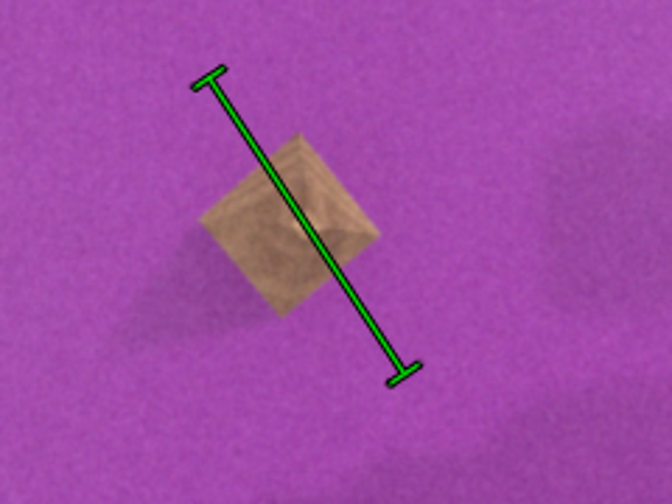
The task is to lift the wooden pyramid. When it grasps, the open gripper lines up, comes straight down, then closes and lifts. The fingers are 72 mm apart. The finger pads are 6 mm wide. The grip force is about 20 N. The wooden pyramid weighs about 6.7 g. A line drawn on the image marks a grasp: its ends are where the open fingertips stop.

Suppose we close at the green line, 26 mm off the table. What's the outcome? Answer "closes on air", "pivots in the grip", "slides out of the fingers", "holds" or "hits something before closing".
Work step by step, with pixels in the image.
Open fingertips: (209, 78) and (404, 374)
Way in: clear.
The fingers overlap it by 6 mm from their tips.
Width at the pads: 8 mm
Once gripped, the pads press on it about 20° from head-on.
Weight: about 6.7 g
Center of mass: (294, 226), 1 mm horizontally from the middle of where it's gripped
The pads can hold that.
Answer: holds
